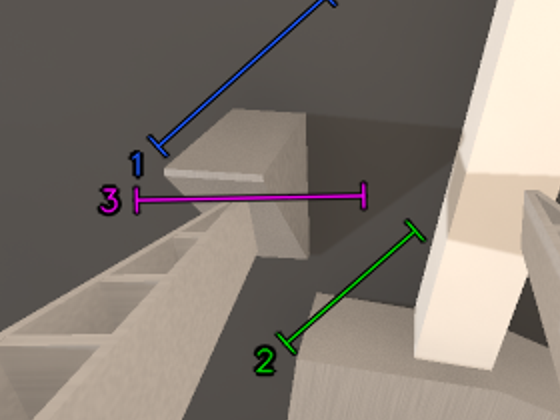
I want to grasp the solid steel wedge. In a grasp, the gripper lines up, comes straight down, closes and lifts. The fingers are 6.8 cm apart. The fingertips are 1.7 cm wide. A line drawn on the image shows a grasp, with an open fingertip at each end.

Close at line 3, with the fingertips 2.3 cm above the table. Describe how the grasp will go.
It's held firmly, and lifts cleanly.
